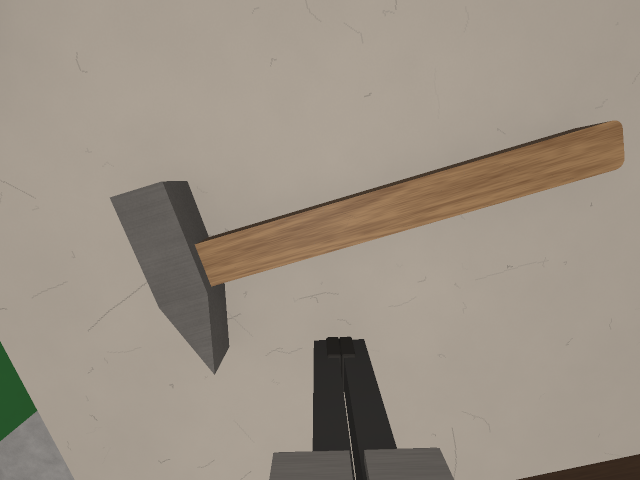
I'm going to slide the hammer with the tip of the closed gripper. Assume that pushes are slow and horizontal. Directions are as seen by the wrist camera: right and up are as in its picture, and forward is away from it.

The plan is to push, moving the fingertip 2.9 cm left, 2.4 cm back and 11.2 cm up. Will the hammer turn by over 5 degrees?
Yes.
